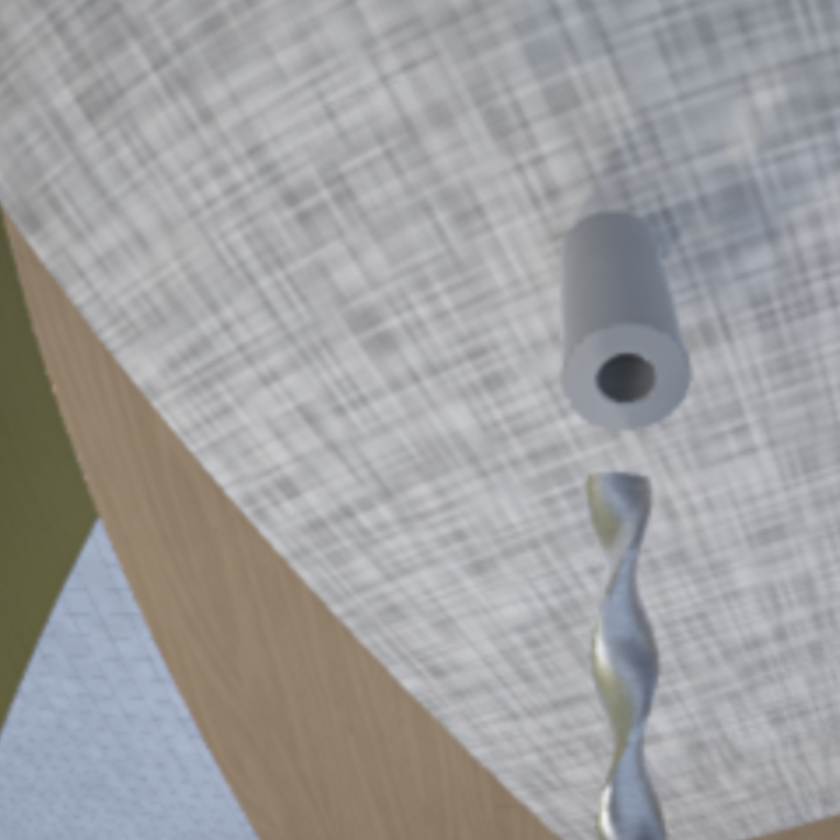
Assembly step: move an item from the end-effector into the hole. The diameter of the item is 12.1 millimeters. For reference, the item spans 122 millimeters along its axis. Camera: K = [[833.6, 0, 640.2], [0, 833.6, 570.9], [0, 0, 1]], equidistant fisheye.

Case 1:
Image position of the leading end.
(619, 477)
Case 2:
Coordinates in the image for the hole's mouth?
(626, 380)
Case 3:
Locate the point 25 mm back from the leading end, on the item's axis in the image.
(623, 612)
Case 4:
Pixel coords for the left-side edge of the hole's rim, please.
(597, 383)
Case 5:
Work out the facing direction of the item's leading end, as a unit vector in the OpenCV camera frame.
[-0.04, -0.98, 0.21]
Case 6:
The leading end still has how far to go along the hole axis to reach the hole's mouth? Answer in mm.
29.7 mm
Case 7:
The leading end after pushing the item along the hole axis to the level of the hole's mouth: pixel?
(610, 389)
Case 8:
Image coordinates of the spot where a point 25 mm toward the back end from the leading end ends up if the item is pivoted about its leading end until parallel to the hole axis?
(629, 575)
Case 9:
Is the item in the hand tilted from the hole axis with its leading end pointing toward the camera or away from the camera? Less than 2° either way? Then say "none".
toward
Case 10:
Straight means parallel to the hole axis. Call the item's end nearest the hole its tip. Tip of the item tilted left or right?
Right
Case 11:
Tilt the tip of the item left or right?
Left
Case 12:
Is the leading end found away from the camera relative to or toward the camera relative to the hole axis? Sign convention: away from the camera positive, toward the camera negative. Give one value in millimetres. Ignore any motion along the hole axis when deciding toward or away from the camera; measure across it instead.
+1.8
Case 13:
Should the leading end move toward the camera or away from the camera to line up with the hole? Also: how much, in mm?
toward, 1.8 mm
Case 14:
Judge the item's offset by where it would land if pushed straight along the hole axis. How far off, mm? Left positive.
3.7 mm
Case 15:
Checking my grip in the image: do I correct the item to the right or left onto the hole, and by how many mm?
Right, 3.7 mm
